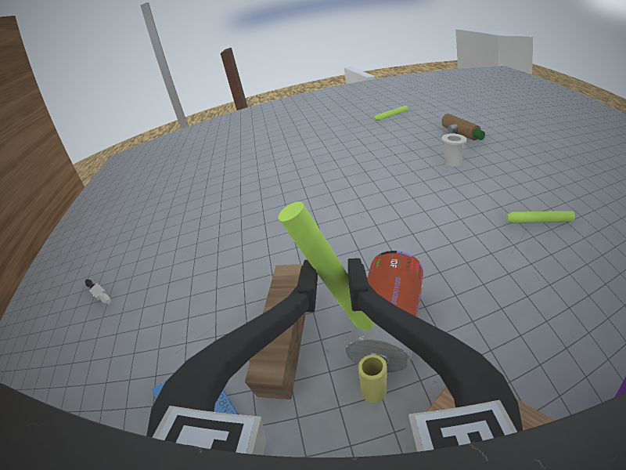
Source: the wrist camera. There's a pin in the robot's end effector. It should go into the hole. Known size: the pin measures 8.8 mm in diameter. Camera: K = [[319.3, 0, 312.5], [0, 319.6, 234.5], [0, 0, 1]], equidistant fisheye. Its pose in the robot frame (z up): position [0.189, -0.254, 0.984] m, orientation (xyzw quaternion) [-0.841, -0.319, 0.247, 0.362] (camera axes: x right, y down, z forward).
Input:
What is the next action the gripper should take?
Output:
Tilt the pin's back end 17.0° right, pivoting on its tip. Move the pin 12 mm closer to the camera. Then slide it straight in.

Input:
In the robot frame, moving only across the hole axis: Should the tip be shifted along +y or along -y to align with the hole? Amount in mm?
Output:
-y, 8 mm

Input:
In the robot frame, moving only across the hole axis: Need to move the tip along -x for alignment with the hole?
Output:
No

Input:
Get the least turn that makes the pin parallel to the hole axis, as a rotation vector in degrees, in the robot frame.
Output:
[-12, 12, 0]

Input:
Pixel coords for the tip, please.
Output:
[367, 325]

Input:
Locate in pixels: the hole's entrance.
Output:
[372, 366]

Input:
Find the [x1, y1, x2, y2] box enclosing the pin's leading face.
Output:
[362, 320, 373, 331]

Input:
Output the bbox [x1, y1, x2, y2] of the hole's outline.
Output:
[361, 357, 382, 375]

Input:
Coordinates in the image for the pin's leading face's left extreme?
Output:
[362, 327]

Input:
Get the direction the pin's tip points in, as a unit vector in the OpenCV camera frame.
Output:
[0.46, 0.70, 0.54]

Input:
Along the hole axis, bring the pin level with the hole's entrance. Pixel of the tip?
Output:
[369, 343]

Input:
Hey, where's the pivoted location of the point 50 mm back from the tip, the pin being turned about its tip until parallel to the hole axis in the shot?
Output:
[357, 235]
